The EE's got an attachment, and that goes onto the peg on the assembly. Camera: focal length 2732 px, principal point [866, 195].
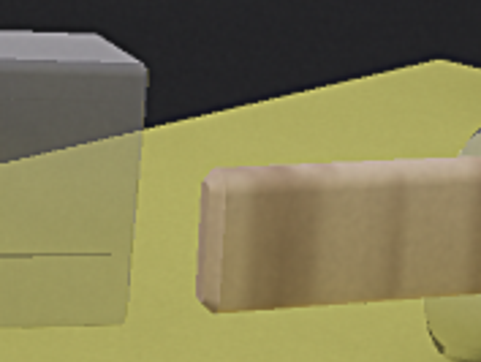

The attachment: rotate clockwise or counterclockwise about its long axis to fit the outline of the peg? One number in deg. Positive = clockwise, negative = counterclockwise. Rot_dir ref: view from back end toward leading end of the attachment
2

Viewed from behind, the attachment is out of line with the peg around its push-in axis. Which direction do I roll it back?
Clockwise

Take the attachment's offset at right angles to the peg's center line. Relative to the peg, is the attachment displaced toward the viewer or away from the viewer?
Away from the viewer

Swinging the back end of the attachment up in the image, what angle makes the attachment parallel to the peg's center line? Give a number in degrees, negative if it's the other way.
-3

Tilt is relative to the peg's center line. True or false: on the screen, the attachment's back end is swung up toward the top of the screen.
True

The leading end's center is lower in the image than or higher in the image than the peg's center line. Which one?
Higher

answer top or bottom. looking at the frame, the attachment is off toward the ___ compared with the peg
top
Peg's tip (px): [202, 241]
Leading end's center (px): [111, 178]
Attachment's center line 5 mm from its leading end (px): [44, 177]
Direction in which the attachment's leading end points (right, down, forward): [0.83, 0.00, 0.56]
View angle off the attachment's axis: 72 deg

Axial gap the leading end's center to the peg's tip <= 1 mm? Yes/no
No
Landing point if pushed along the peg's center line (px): [157, 176]
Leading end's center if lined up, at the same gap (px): [155, 244]
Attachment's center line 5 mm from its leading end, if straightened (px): [44, 181]
